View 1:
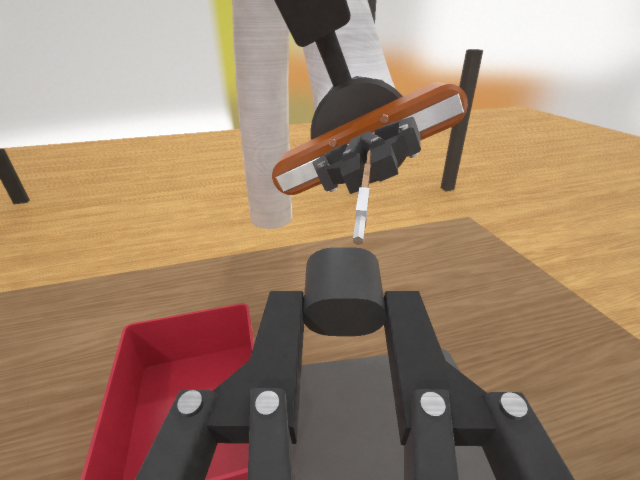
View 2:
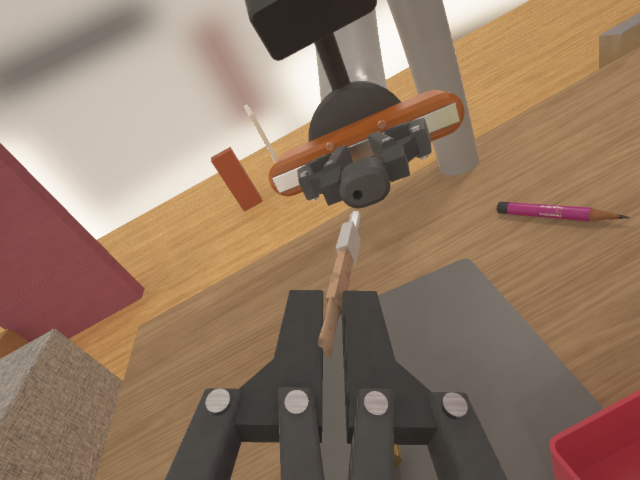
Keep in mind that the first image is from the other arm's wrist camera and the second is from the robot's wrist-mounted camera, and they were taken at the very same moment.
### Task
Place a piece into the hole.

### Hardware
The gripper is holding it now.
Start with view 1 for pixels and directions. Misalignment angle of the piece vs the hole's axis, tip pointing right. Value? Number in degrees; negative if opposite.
-8

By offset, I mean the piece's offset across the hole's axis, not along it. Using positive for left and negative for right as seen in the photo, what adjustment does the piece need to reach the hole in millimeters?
+1.8 mm

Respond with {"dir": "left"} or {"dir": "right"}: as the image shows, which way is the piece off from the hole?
{"dir": "right"}

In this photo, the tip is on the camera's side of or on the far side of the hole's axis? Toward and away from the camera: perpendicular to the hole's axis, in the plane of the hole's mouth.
far side

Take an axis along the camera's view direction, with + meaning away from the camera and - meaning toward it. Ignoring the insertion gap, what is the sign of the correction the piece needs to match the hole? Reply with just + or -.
-

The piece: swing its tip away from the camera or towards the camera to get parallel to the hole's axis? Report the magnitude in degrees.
away, 4°

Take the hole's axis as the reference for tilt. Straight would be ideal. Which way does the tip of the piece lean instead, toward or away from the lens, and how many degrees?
Toward the lens, 4°
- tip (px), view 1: [357, 240]
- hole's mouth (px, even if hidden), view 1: [354, 264]
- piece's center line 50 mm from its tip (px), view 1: [367, 171]
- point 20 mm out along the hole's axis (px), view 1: [351, 222]
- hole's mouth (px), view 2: [357, 195]
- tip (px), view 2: [355, 214]
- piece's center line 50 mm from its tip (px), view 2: [335, 302]
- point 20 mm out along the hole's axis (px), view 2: [358, 212]
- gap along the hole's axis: 13.7 mm
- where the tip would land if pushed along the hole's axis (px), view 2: [355, 202]
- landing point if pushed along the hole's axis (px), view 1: [360, 270]
